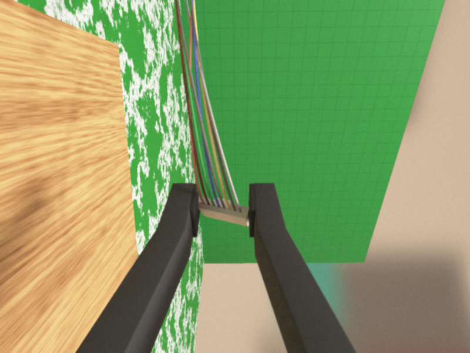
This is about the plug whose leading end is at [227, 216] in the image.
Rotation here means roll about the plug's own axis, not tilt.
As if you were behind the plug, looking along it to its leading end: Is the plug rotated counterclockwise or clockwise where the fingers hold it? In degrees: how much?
15° clockwise
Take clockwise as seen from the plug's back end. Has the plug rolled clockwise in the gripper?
yes
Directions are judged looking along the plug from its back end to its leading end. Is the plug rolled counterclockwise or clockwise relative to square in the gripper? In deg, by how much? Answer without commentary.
15° clockwise
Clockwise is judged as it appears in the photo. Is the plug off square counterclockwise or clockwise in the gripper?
clockwise
